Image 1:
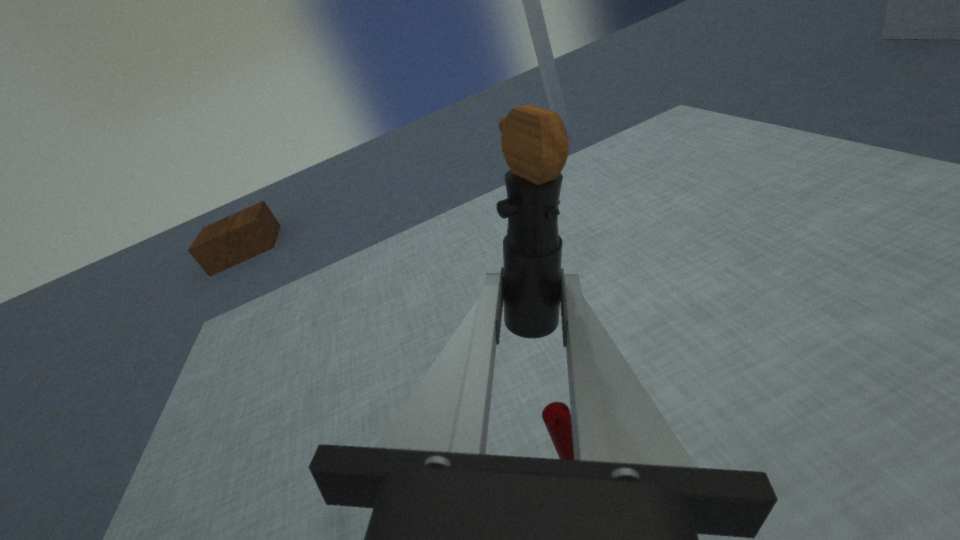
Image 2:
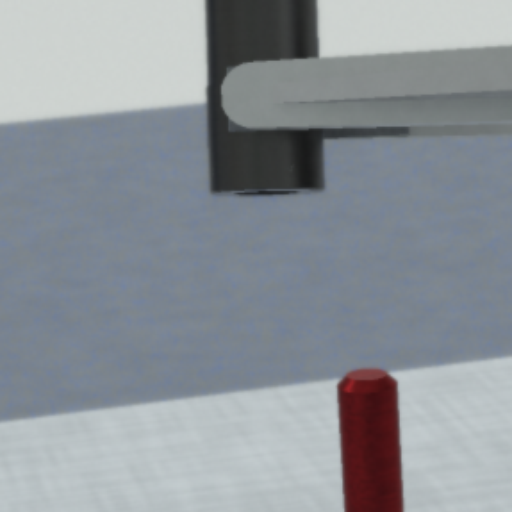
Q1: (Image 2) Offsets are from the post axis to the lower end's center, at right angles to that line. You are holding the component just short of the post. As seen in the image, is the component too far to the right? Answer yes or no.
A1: No

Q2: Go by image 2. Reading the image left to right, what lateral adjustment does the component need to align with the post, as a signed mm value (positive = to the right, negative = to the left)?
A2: +14.1 mm

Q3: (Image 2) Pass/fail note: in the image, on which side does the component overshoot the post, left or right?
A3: Left

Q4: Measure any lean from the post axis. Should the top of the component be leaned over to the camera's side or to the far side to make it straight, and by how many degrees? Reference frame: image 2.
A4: To the camera's side, 16 degrees.

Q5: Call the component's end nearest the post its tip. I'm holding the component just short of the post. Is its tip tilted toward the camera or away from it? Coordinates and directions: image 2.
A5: Toward the camera.

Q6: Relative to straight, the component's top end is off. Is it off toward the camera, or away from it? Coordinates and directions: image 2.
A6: away

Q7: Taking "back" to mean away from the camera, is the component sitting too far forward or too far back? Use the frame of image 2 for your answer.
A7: too far back

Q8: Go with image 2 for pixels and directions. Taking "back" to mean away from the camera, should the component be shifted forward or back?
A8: forward

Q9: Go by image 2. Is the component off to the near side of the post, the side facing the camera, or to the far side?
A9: far

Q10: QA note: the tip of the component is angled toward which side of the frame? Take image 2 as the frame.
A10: Left

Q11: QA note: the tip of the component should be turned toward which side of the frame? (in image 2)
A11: Right
